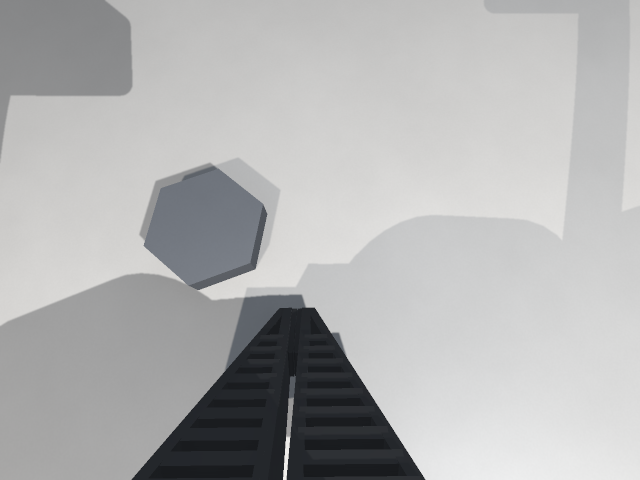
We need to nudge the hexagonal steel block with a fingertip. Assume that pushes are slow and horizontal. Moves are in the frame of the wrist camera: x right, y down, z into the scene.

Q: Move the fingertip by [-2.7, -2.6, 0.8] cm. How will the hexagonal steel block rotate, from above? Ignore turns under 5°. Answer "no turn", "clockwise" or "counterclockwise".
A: no turn

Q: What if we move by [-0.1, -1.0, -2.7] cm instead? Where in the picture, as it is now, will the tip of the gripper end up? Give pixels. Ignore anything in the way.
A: [291, 304]
